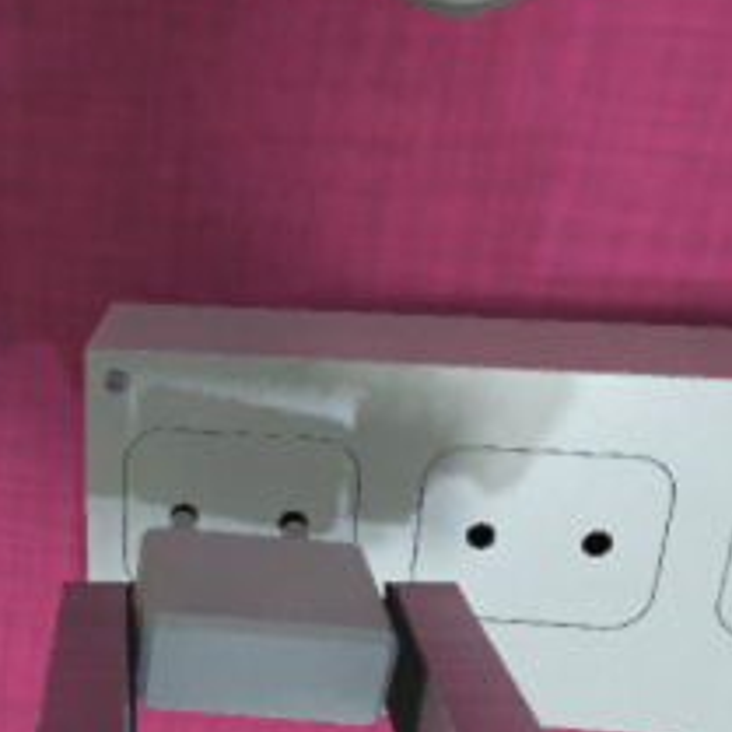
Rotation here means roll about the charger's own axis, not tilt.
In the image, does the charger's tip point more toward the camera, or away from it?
away
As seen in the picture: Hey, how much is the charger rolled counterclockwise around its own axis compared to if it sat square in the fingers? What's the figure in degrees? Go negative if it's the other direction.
-6
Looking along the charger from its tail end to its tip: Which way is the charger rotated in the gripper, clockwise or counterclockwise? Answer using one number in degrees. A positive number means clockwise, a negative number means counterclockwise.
6
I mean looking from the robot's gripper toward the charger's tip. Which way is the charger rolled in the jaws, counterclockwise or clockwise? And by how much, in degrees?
clockwise, 6°
